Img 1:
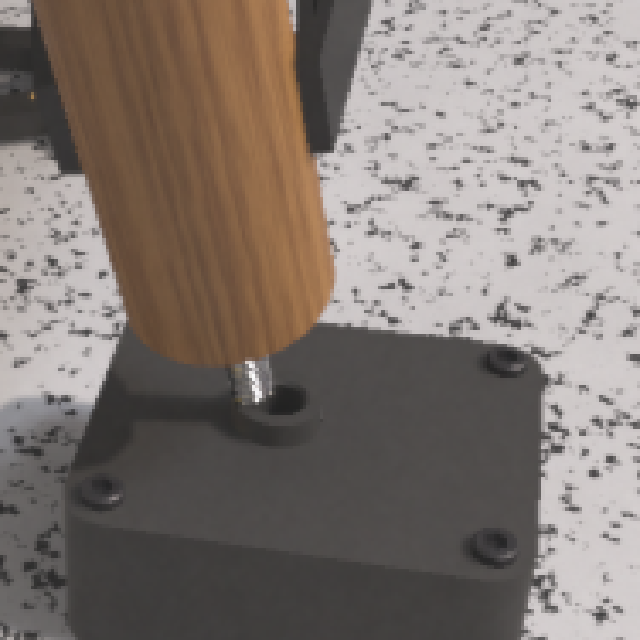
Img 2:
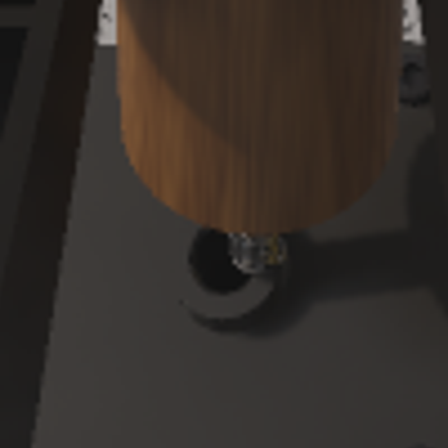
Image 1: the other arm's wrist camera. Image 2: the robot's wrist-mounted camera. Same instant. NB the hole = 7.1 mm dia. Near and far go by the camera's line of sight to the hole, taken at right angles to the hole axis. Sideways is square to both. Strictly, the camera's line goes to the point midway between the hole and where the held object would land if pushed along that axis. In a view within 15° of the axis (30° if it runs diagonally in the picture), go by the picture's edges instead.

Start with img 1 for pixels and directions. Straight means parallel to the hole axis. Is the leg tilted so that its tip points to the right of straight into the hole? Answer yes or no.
yes
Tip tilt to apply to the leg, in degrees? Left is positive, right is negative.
+10.2°
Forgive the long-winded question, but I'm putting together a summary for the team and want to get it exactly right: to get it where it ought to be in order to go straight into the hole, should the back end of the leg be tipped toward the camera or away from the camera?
Away
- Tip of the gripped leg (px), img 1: (252,389)
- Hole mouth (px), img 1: (278,397)
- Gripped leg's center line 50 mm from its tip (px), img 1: (188,118)
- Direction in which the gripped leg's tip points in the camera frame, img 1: [0.21, 0.62, 0.76]
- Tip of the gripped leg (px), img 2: (257,250)
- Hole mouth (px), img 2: (226,254)
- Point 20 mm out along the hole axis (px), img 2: (188,169)
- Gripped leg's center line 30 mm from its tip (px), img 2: (259,44)
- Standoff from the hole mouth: 1 mm
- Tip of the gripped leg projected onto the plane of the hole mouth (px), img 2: (259,254)
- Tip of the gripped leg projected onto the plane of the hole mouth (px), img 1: (252,394)
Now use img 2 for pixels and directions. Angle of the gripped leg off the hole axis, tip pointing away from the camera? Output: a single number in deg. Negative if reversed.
-8.5
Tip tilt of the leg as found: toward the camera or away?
As found, the tip is tilted 8.5° toward the camera.
